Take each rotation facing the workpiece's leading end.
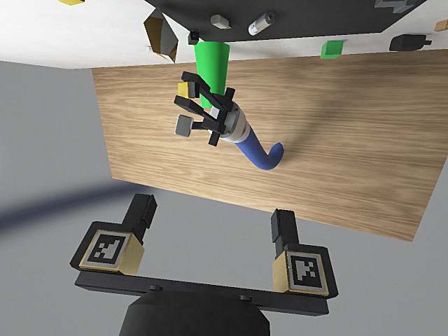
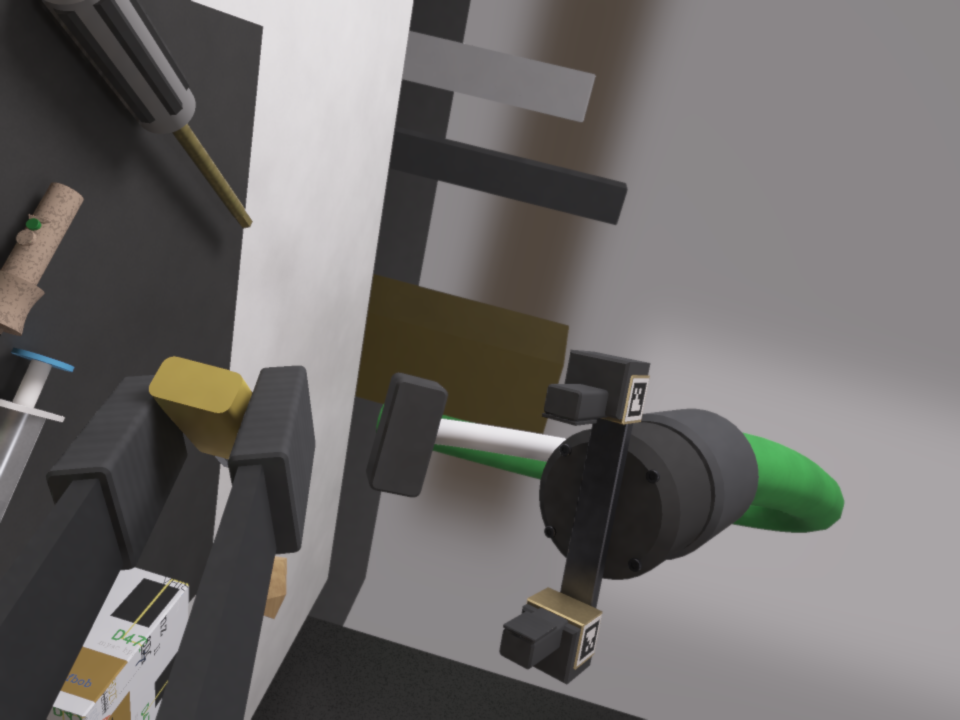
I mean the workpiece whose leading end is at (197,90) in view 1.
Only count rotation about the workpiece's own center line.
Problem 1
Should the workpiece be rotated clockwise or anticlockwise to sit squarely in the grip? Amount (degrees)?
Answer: 22° clockwise
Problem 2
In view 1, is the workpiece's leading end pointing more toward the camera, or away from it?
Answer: toward
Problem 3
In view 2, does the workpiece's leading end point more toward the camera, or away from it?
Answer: away
